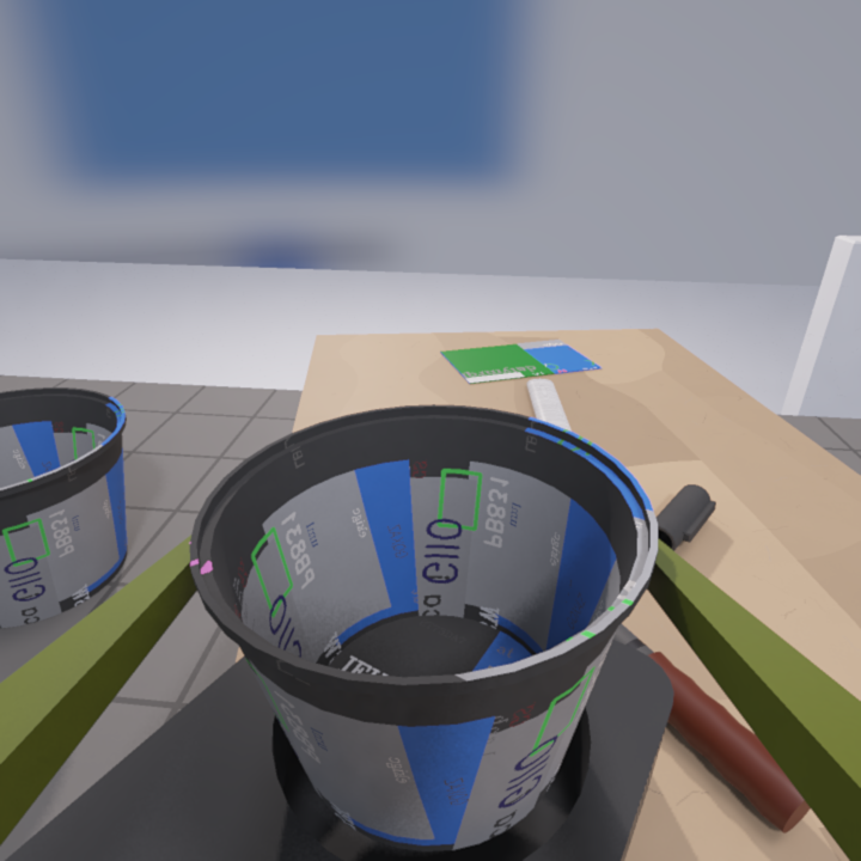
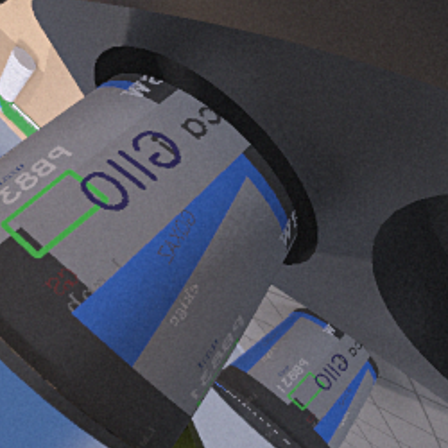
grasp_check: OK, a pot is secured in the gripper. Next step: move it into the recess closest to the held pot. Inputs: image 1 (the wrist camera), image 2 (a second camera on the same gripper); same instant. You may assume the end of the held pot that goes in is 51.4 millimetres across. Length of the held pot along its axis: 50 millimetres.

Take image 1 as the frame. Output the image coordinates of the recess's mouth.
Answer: (431, 709)

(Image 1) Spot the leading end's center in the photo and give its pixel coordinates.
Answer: (432, 710)

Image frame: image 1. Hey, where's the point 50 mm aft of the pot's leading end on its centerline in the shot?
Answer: (423, 500)

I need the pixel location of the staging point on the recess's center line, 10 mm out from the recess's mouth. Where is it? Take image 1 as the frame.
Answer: (432, 674)

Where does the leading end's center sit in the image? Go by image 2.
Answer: (196, 166)

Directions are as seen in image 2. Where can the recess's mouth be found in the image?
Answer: (197, 163)

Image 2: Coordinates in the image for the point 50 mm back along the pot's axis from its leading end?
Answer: (33, 345)

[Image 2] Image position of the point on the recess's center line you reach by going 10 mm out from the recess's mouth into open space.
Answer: (167, 196)

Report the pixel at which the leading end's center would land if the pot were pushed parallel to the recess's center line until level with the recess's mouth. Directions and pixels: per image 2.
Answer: (199, 162)

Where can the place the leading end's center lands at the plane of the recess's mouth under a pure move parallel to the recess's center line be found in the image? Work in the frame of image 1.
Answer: (432, 714)

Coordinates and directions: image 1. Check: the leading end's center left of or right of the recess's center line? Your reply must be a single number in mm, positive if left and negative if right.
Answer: -0.2

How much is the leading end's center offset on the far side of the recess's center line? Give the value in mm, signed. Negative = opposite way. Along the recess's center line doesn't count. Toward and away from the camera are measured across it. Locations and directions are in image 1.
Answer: -1.2

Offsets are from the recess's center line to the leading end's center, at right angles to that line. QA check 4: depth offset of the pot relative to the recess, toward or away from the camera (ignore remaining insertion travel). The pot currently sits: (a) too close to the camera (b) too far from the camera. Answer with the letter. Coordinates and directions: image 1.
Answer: a

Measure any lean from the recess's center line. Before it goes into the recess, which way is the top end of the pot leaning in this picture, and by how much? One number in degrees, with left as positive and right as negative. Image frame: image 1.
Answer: 2.3°

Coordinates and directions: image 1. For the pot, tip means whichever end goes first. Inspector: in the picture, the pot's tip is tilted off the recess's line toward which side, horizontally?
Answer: Right
